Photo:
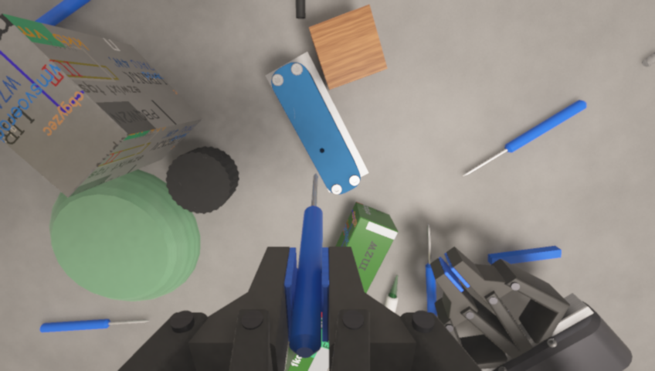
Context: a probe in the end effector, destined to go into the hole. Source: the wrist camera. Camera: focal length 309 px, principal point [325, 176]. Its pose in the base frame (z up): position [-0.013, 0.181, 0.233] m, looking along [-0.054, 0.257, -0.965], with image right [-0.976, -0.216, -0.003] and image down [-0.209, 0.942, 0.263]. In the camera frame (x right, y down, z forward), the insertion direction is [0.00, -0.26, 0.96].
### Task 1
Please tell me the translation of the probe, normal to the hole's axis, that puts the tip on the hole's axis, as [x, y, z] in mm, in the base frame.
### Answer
[-1.5, -5.5, 0.0]

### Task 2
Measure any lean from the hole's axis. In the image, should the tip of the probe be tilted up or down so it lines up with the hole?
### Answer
down

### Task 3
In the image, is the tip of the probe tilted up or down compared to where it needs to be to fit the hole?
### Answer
up

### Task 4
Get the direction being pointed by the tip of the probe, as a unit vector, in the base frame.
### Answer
[0.04, -0.18, -0.98]

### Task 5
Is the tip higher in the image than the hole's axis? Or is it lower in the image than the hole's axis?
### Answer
Lower

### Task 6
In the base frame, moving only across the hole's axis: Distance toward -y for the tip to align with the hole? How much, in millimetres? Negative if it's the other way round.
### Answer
5
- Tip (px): [315, 173]
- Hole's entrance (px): [321, 150]
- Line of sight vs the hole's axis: 10 degrees
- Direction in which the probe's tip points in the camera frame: [0.00, -0.44, 0.90]
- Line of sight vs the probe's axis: 26 degrees
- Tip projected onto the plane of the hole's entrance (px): [317, 158]
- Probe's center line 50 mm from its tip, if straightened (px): [311, 208]
